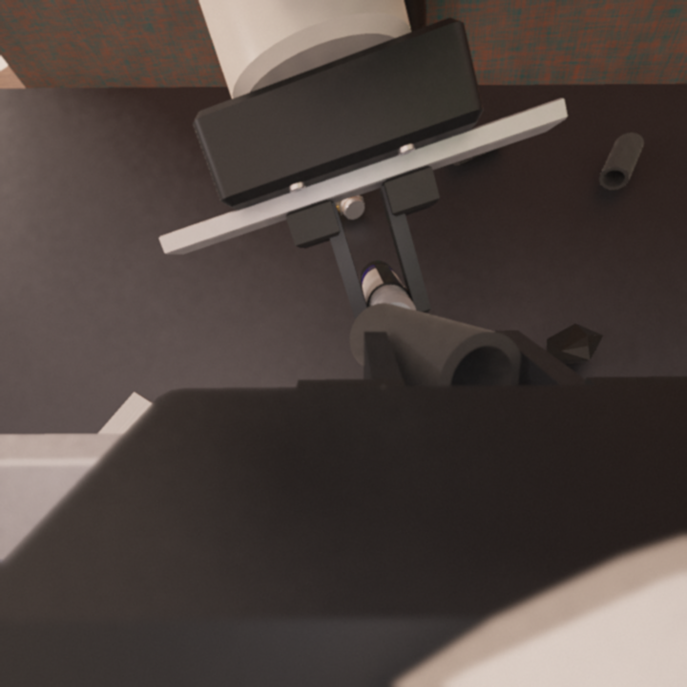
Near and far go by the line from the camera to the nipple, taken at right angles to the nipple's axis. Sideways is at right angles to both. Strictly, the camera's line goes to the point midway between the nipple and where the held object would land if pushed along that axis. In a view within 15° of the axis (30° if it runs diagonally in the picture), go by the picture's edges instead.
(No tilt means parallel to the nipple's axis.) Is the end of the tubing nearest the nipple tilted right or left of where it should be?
left
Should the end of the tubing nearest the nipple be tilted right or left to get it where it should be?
right
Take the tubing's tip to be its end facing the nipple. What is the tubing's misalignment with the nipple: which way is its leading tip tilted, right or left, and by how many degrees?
Left, 21.1 degrees
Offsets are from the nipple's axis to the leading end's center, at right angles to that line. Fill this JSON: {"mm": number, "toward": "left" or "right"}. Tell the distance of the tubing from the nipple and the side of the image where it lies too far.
{"mm": 5.9, "toward": "left"}
